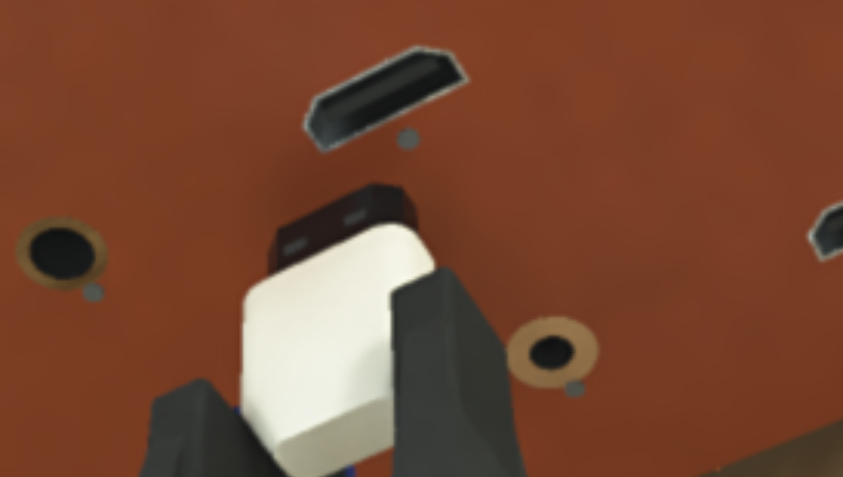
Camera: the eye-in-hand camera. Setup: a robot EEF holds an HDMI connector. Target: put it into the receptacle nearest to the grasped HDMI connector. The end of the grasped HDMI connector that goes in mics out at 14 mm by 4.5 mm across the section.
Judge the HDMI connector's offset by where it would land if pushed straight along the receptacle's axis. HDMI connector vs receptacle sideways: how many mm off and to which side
4.1 mm, left

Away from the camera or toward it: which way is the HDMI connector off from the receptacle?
away

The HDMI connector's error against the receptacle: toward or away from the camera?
Away
